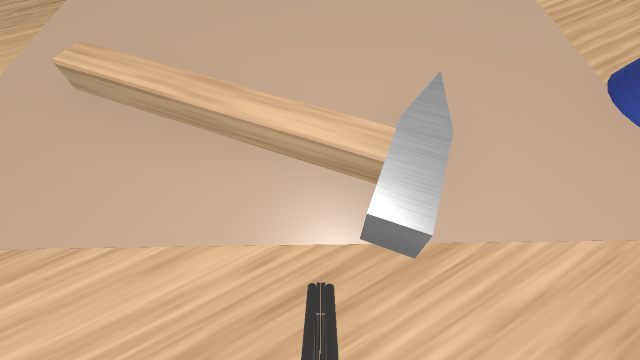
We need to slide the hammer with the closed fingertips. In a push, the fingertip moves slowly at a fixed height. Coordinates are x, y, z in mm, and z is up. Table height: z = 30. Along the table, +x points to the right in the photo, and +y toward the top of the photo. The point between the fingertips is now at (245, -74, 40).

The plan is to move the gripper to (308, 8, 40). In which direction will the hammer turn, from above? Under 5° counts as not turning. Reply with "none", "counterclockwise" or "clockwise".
counterclockwise

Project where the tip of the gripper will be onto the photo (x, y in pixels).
(436, 145)

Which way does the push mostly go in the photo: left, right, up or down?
up

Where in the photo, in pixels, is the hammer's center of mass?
(384, 157)

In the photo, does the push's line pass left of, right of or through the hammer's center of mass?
Right of it

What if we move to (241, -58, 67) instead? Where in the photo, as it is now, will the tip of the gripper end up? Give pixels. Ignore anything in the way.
(309, 243)
